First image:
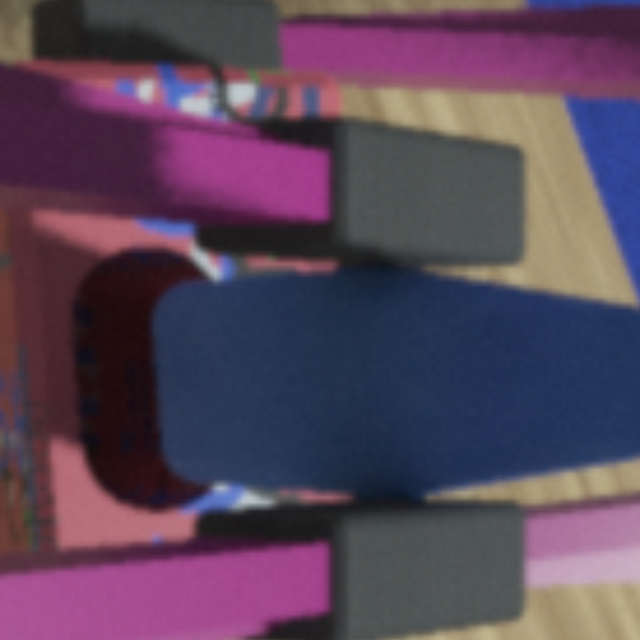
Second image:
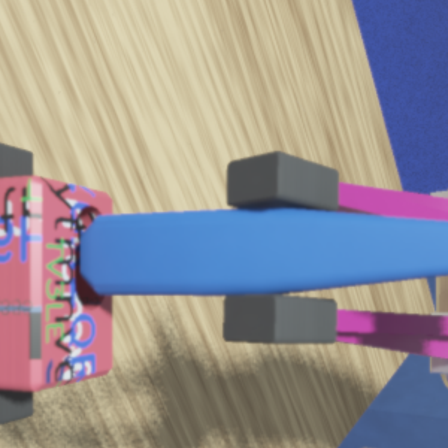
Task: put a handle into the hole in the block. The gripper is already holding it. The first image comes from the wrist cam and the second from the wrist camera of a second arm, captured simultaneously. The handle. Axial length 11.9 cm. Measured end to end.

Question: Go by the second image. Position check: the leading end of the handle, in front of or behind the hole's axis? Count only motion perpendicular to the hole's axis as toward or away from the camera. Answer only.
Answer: in front
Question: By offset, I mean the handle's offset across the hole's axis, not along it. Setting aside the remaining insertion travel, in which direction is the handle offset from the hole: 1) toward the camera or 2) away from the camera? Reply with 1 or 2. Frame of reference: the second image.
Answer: 1
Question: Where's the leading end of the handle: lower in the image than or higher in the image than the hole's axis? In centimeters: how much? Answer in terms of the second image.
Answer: 0.05 cm higher
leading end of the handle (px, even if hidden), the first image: (183, 382)
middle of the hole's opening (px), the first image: (155, 379)
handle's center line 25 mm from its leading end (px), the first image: (303, 382)
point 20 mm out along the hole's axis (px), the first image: (247, 378)
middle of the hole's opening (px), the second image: (91, 257)
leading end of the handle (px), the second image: (86, 255)
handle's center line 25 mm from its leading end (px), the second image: (193, 253)
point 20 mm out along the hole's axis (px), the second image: (175, 256)
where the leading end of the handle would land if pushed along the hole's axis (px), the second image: (85, 255)
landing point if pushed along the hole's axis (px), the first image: (183, 382)
